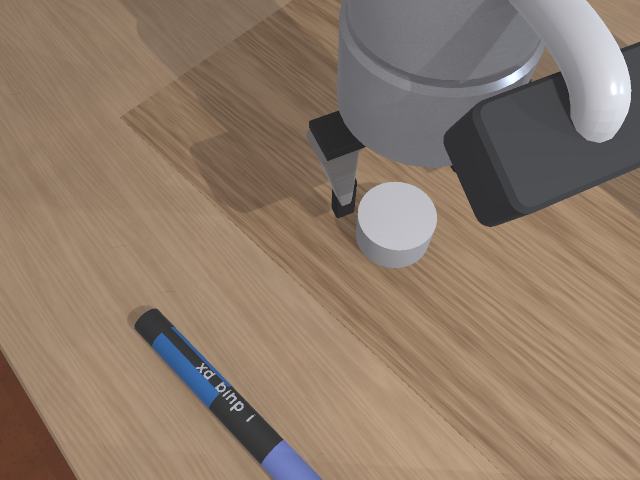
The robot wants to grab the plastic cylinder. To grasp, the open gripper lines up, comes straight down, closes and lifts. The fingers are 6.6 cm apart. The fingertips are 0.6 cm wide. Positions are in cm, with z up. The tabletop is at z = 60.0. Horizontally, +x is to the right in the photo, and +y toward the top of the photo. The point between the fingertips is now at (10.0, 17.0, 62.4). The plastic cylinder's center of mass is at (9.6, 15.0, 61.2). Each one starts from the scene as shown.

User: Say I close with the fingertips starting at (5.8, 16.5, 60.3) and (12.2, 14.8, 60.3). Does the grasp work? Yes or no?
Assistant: Yes

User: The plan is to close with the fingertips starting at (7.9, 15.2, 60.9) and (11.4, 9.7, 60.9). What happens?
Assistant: A finger hits the plastic cylinder on the way in.

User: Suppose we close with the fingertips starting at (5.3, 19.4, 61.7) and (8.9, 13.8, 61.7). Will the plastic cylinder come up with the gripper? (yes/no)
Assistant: no

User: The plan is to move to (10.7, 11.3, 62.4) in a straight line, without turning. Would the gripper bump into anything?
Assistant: No

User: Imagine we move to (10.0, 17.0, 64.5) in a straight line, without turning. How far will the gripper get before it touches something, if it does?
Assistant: All the way

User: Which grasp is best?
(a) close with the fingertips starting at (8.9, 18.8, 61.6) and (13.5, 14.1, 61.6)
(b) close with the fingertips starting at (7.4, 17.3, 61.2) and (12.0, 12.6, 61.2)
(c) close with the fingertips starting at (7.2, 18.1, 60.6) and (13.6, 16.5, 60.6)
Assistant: (b)
